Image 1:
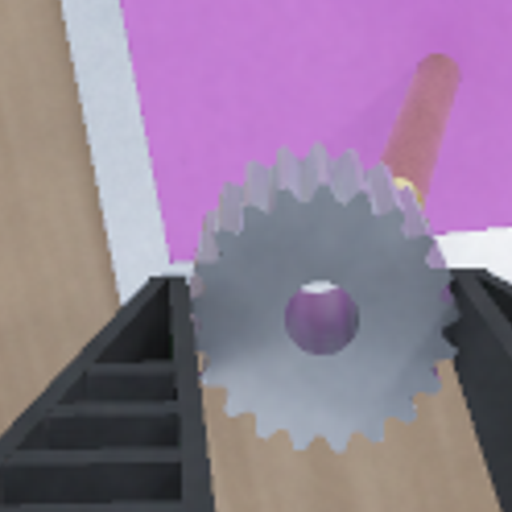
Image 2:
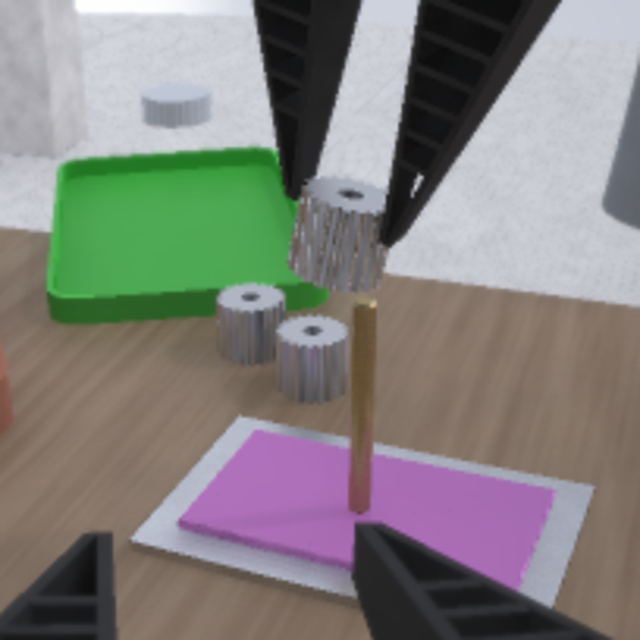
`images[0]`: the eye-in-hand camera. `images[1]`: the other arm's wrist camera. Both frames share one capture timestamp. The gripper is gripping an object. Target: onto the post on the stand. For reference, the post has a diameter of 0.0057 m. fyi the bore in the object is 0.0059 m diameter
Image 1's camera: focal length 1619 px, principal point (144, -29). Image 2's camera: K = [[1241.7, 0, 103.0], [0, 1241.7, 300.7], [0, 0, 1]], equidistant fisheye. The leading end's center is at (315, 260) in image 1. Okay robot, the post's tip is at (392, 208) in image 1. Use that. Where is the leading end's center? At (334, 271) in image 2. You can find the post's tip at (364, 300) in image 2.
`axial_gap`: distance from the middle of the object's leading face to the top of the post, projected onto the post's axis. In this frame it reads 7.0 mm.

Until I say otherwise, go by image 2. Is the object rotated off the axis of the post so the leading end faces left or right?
left

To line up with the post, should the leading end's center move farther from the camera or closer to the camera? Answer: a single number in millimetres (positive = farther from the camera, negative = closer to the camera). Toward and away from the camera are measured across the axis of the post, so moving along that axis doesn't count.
0
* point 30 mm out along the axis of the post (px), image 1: (352, 325)
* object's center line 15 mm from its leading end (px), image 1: (320, 305)
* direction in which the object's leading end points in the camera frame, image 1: [0.08, -0.07, 0.99]
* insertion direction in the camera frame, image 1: [0.25, -0.16, 0.96]
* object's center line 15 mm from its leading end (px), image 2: (347, 210)
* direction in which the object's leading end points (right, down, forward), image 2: [-0.12, 0.89, 0.45]
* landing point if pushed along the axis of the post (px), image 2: (334, 299)
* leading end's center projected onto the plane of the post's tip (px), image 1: (326, 236)

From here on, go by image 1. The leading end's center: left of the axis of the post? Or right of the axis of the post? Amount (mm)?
left, 5 mm

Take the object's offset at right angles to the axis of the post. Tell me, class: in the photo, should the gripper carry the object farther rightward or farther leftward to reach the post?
It should carry it farther rightward.
